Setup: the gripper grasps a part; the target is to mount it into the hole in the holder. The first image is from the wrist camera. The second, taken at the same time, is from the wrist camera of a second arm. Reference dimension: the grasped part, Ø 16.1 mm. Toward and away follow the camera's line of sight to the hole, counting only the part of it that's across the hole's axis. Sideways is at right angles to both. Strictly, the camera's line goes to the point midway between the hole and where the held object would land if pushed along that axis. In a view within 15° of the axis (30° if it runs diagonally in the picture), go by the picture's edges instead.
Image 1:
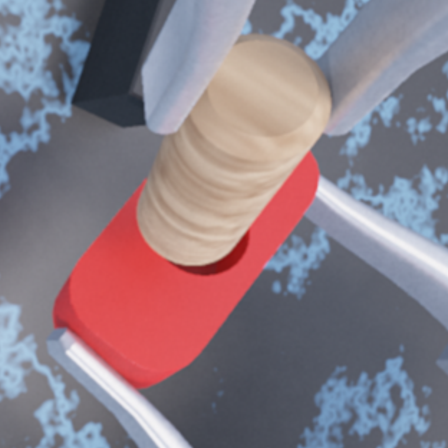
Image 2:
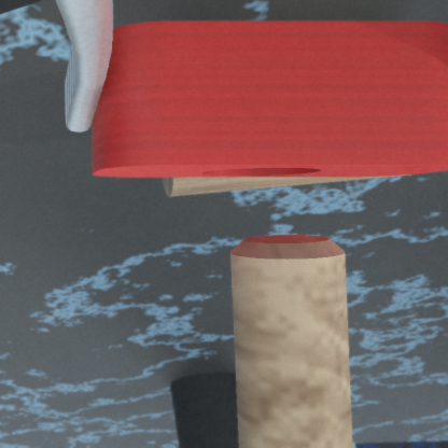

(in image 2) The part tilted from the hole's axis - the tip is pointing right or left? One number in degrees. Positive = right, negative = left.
-1
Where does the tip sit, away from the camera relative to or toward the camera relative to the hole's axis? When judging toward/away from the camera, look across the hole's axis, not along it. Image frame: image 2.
Away
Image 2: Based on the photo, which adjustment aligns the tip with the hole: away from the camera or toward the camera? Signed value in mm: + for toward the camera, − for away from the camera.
4
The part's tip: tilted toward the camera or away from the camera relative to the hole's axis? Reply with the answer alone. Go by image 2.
Toward
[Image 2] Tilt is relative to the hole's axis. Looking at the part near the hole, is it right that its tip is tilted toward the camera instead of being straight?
Yes
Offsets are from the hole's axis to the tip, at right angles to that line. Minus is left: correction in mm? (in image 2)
-3 mm
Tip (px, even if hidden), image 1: (187, 219)
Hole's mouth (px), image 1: (200, 227)
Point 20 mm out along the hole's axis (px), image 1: (239, 186)
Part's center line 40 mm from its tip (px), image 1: (249, 110)
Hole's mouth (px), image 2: (260, 172)
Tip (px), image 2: (285, 238)
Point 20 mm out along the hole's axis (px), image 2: (262, 307)
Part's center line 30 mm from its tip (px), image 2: (293, 434)
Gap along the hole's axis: 10 mm
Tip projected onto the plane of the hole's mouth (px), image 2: (284, 173)
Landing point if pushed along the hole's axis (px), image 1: (170, 237)
